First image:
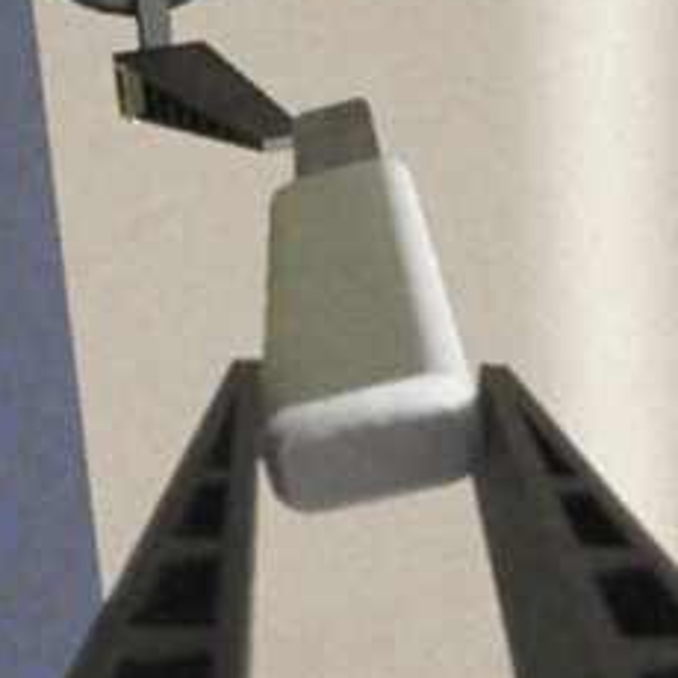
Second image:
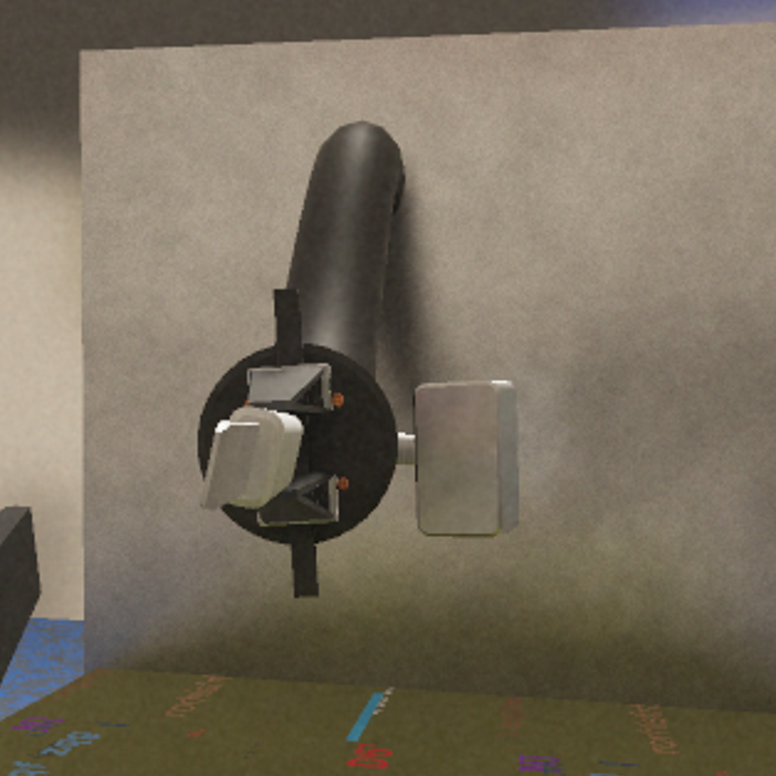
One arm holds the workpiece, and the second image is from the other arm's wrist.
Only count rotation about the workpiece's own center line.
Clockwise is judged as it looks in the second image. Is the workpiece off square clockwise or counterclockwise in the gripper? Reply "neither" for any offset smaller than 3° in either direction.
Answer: clockwise
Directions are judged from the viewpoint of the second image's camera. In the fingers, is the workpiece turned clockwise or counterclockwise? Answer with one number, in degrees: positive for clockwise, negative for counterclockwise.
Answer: 16
